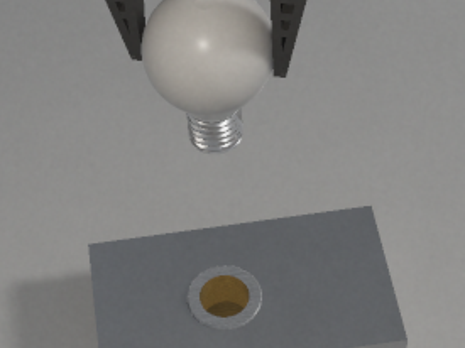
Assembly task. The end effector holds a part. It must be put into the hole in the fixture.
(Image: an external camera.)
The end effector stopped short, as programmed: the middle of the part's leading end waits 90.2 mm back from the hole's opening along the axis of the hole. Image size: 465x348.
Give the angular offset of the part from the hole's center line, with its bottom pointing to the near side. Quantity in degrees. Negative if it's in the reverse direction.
-1
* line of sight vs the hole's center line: 34°
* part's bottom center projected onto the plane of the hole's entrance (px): [225, 298]
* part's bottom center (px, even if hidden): [216, 134]
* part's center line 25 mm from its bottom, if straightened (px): [212, 80]
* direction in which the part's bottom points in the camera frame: [0.05, 0.66, 0.75]
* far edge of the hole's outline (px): [223, 275]
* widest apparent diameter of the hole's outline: 50 px
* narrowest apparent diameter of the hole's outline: 42 px
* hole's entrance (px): [224, 296]
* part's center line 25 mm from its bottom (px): [211, 81]
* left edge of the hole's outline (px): [199, 297]
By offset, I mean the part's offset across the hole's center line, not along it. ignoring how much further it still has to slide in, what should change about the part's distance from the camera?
make it farther
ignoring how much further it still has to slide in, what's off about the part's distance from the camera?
it's too close
